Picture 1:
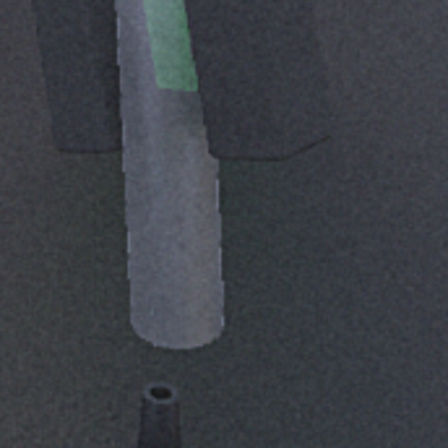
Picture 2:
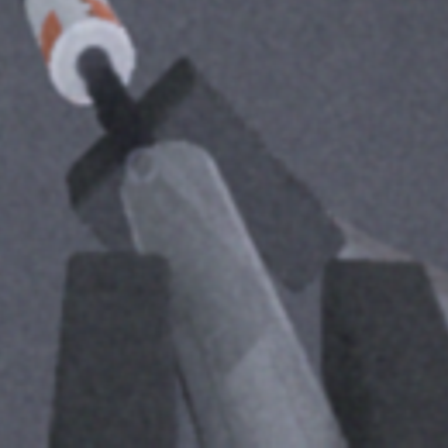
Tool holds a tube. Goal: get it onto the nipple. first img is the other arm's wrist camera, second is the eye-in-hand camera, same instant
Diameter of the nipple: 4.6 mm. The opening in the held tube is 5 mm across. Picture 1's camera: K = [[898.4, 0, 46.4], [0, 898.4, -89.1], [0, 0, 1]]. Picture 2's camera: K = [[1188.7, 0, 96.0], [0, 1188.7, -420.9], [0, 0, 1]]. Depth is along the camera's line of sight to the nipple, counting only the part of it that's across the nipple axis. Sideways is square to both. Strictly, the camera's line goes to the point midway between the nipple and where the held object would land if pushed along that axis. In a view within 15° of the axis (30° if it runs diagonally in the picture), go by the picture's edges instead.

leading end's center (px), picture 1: (177, 324)
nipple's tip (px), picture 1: (160, 393)
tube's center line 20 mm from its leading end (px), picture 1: (169, 136)
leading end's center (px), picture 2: (170, 187)
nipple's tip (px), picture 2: (142, 165)
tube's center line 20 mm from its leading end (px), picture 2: (225, 327)
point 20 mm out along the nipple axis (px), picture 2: (197, 278)
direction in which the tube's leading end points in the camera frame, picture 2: [-0.15, -0.04, 0.99]
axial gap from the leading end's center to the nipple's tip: 7.3 mm
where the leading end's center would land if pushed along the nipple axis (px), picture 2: (152, 151)
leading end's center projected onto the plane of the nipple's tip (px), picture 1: (175, 391)
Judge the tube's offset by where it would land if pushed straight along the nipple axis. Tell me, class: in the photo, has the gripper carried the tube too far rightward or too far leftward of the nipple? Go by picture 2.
It has carried it too far rightward.
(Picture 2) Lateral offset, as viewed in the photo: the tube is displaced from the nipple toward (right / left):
Right
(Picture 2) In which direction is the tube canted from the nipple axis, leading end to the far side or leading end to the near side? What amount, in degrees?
near side, 1°
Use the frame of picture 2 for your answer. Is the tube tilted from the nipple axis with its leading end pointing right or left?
right
